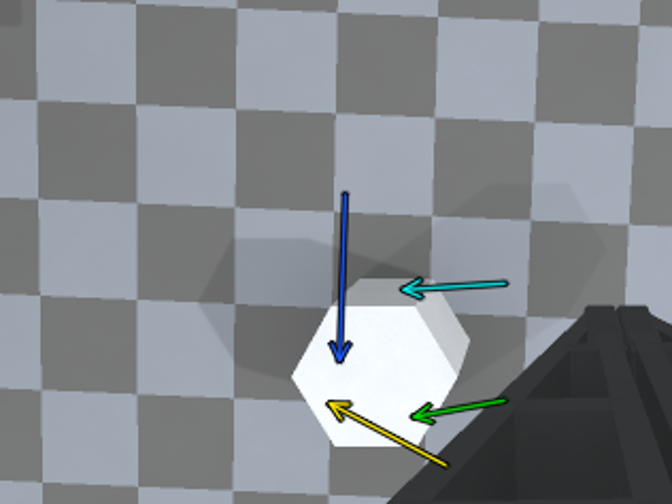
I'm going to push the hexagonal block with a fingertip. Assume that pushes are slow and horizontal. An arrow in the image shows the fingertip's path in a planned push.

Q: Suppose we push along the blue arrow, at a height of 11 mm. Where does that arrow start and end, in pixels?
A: From [345, 194] to [339, 360]

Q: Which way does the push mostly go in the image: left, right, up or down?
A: down

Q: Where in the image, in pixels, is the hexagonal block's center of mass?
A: [386, 357]

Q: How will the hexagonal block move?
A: It slides, and turns counterclockwise by about 35° (seen from above).
